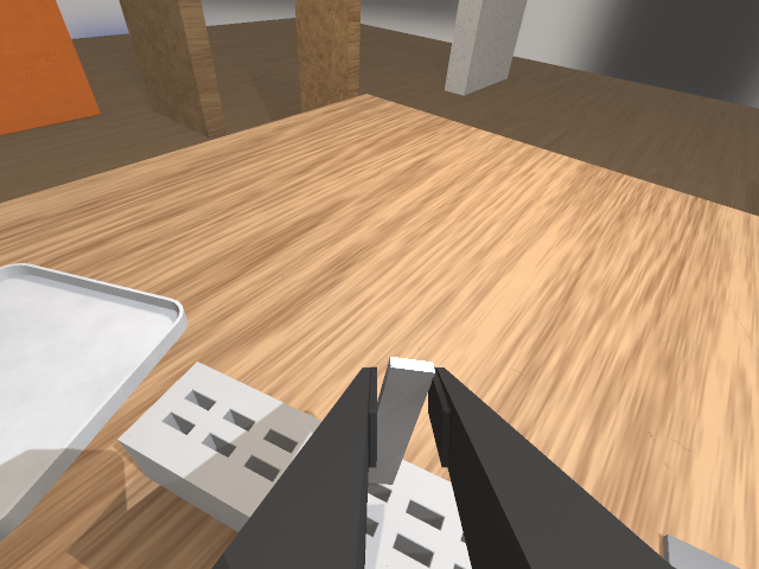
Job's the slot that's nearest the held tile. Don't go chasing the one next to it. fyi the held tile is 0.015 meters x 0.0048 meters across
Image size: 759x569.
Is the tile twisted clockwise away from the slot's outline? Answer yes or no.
No
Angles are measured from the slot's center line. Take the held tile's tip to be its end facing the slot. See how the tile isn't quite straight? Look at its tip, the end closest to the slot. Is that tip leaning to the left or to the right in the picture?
Left
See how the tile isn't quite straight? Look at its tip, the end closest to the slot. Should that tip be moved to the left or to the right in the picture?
Right
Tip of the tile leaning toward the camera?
Yes
